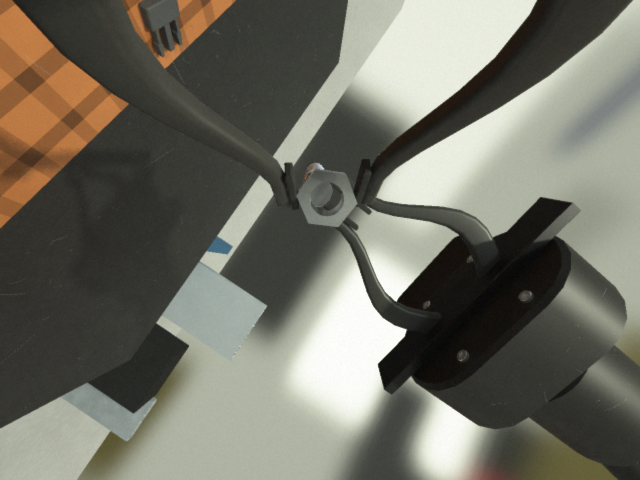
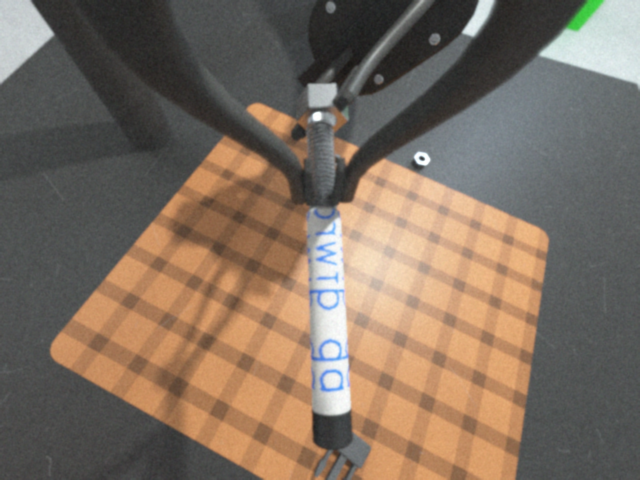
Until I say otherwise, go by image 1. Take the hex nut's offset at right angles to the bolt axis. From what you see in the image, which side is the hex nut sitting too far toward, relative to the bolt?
The right
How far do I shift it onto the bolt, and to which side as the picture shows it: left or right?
2 mm to the left
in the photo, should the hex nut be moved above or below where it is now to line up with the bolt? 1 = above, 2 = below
1
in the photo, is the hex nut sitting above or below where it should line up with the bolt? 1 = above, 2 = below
2
